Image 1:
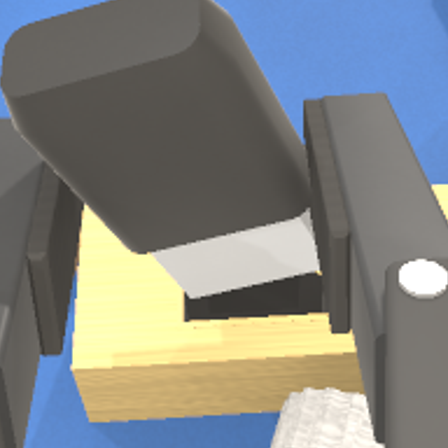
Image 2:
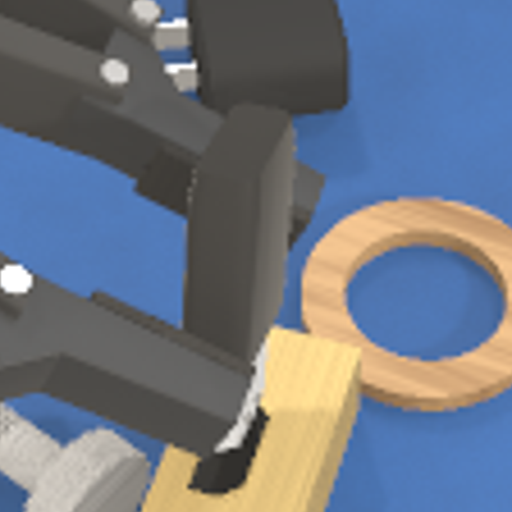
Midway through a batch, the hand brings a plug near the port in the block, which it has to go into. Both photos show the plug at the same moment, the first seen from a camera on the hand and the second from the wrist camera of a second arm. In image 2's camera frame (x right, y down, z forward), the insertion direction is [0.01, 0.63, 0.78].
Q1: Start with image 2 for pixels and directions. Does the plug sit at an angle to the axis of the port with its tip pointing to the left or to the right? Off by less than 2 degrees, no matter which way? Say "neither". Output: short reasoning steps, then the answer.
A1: Tip at [227, 414]
50 mm back along its center line: [244, 156]
If it were straight, that would be at [219, 222]
The difference has a component of 28.4 px to the right
At about 6.78 px/mm, that's 28.4 / 6.78 = 4.2 mm
Its tail end leans asin(4.2 / 50) = 5° that way, so its tip points to the left
Answer: Left
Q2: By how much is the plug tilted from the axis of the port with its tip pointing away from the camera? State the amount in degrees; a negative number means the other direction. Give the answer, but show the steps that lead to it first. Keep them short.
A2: Tip at [227, 414]
50 mm back along its center line: [244, 156]
If it were straight, that would be at [219, 222]
The difference has a component of 75.6 px further from the camera
At about 5.15 px/mm, that's 75.6 / 5.15 = 14.7 mm
Its tail end leans asin(14.7 / 50) = 17° that way, so its tip points nearer to the camera
Answer: -17
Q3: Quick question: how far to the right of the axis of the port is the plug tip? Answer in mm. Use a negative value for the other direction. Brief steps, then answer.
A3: Tip at [227, 414], port at [231, 445]
Gap along the axis ≈ 10.3 mm
Pushed straight in, it lands at [228, 448]
Its miss has a component of 3.3 px to the left
Scale that way ≈ 5.87 px/mm
Offset = 3.3 / 5.87 = 0.6 mm
Answer: -0.6
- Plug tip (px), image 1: [258, 255]
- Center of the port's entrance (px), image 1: [254, 288]
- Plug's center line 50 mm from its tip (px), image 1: [109, 53]
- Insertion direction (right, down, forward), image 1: [0.02, 0.70, 0.71]
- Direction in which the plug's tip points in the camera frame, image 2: [-0.06, 0.83, 0.55]
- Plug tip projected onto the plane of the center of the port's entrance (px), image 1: [259, 290]
